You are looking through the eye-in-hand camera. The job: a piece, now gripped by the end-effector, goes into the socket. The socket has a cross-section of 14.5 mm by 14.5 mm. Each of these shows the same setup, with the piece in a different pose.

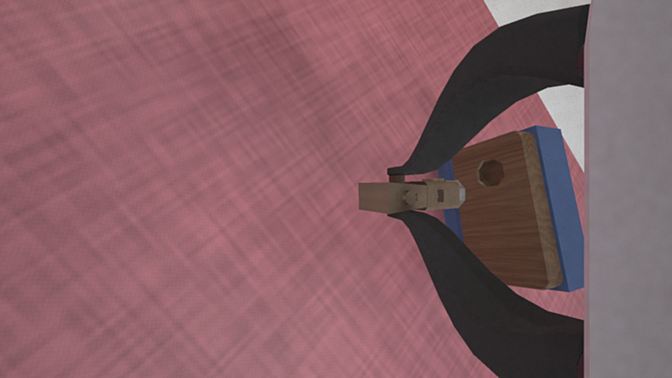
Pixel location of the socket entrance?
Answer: [489, 173]
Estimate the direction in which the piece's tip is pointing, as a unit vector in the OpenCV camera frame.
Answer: [0.90, -0.01, 0.43]

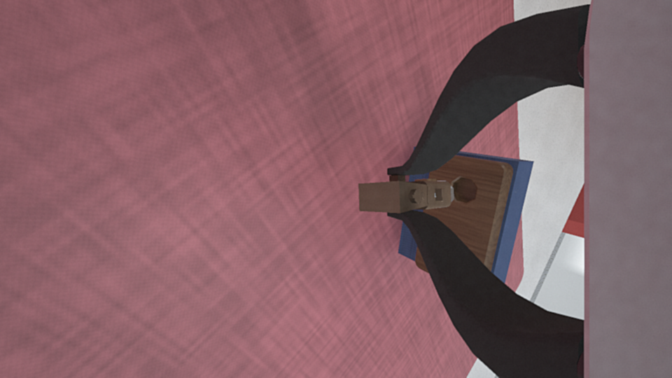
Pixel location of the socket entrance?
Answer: [463, 190]
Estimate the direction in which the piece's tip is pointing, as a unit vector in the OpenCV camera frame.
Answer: [0.78, -0.01, 0.62]

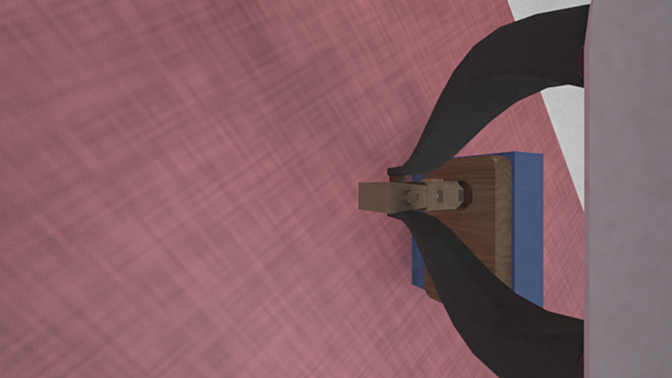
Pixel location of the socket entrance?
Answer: [458, 194]
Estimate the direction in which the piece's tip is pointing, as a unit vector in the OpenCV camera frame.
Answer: [0.89, 0.00, 0.46]

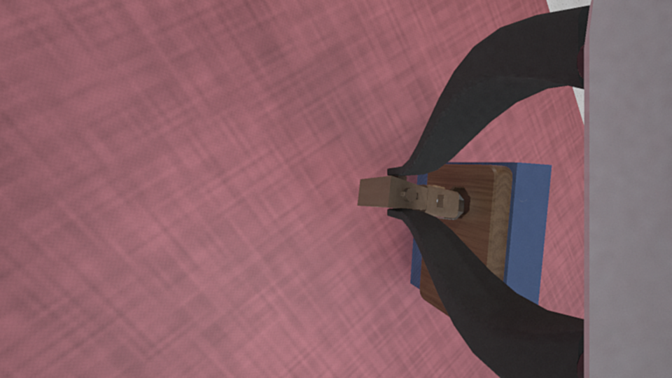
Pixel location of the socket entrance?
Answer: [457, 201]
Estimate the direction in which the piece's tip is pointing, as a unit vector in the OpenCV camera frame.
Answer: [0.88, 0.16, 0.44]

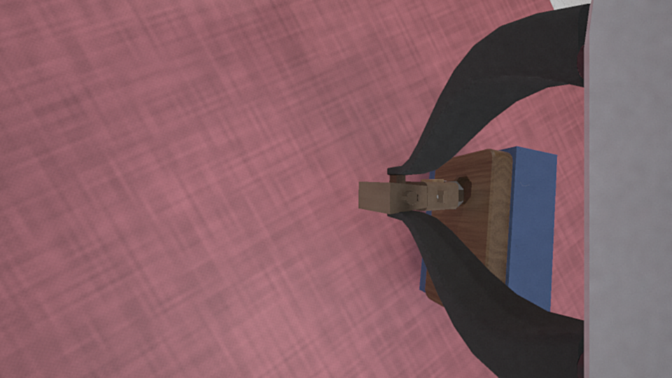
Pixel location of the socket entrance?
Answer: [460, 190]
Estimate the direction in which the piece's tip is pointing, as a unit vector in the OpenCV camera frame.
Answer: [0.89, 0.00, 0.46]

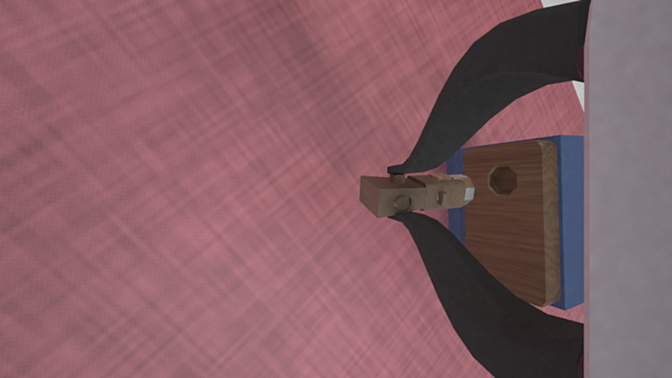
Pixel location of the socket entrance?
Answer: [501, 180]
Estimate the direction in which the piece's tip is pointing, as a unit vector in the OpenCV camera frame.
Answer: [0.97, -0.05, 0.24]

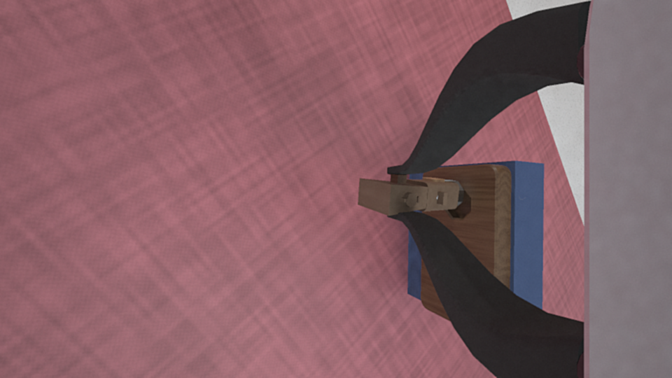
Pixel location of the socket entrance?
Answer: [456, 203]
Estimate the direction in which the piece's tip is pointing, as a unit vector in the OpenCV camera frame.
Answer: [0.89, 0.00, 0.46]
